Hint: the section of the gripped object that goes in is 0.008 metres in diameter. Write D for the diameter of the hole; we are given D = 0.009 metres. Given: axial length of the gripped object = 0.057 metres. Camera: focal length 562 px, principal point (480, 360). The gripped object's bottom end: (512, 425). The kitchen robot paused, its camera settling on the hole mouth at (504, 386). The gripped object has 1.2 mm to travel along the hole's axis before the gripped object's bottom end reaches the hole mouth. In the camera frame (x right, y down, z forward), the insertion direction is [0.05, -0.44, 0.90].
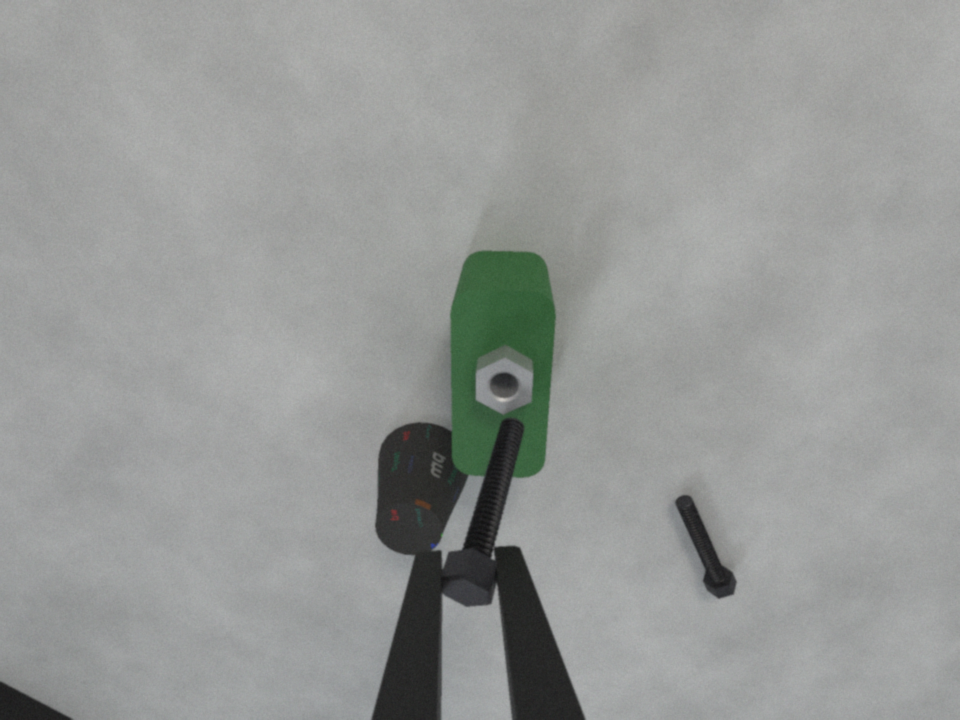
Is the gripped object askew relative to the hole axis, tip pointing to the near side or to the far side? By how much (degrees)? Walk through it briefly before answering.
If it were straight, the gripped object would be seen about 33° from end-on
It's seen about 46° from end-on
Its back end leans 46 - 33 = 13° to the far side, so its tip points to the near side
Final answer: Near side, 13°

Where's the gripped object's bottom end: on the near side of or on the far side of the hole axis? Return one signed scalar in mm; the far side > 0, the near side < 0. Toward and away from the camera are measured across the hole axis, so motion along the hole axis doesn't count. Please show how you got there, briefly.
Tip at (512, 425), hole at (504, 386)
Gap along the axis ≈ 1.2 mm
Pushed straight in, it lands at (512, 423)
Its miss has a component of 36.8 px to the far side
Scale that way ≈ 2.77 px/mm
Offset = 36.8 / 2.77 = 13.3 mm
Final answer: 13.3

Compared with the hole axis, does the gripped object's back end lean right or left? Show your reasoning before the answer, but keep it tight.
Tip at (512, 425)
50 mm back along its center line: (473, 566)
If it were straight, that would be at (512, 540)
The difference has a component of 39.9 px left
At about 4.15 px/mm, that's 39.9 / 4.15 = 9.6 mm
Its back end leans asin(9.6 / 50) = 11° that way, so its tip points right
Final answer: Left

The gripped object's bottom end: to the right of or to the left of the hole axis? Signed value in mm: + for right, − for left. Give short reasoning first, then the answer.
Tip at (512, 425), hole at (504, 386)
Gap along the axis ≈ 1.2 mm
Pushed straight in, it lands at (512, 423)
Its miss has a component of 9.3 px right
Scale that way ≈ 3.21 px/mm
Offset = 9.3 / 3.21 = 2.9 mm
Final answer: 2.9
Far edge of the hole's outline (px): (503, 399)
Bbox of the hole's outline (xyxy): [489, 373, 518, 399]
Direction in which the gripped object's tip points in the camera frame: [0.24, -0.61, 0.76]
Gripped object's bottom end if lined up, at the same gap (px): (504, 388)
